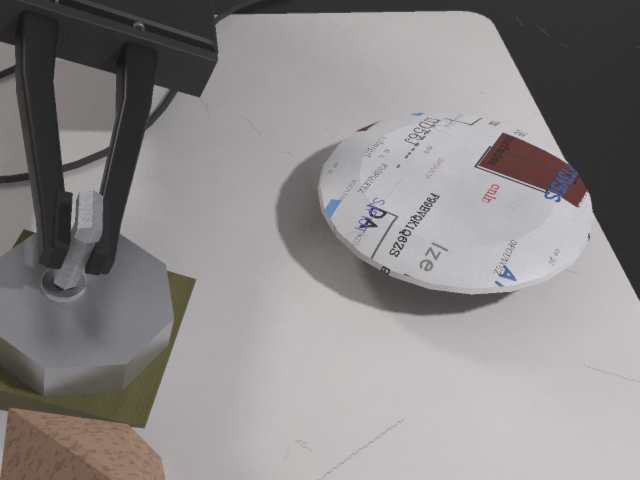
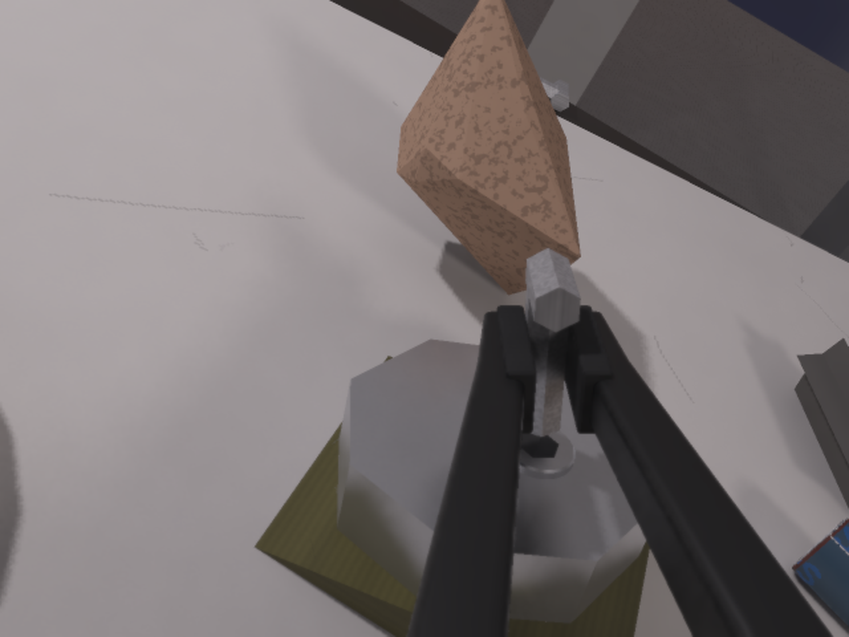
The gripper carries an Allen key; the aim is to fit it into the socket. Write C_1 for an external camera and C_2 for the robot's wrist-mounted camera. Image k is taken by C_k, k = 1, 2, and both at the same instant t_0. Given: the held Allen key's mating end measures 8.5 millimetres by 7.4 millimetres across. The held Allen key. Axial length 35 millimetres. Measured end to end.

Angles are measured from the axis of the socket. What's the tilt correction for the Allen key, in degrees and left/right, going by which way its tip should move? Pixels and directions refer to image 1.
11° right
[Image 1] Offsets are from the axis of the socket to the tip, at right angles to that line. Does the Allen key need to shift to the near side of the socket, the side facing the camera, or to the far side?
far
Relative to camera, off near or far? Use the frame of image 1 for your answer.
Near
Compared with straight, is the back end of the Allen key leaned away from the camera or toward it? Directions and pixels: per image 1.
Toward the camera
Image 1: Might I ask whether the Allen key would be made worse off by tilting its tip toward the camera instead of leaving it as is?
No
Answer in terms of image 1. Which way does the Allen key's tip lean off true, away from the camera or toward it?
Away
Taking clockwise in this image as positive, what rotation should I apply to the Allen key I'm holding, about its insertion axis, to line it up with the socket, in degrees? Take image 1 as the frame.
+19°
